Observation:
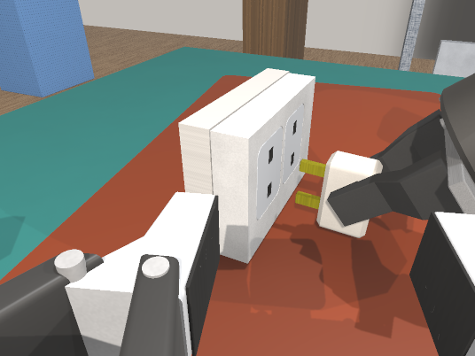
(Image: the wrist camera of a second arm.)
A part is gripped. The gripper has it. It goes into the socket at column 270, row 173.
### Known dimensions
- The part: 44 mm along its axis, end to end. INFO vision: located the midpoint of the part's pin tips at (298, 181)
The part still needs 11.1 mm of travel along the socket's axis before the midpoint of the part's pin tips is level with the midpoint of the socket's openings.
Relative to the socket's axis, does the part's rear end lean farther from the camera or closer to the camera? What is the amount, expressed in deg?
1 deg farther
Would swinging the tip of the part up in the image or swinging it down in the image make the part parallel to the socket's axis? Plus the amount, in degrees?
1 deg down
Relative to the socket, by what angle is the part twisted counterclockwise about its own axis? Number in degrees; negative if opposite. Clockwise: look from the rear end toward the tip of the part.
-2
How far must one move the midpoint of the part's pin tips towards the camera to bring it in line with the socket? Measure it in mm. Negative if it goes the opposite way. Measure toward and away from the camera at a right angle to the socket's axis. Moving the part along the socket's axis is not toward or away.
22
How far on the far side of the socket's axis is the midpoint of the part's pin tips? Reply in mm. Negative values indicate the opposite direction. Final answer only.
22
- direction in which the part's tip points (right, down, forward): [-0.92, -0.24, 0.31]
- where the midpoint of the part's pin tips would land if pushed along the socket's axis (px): (280, 176)
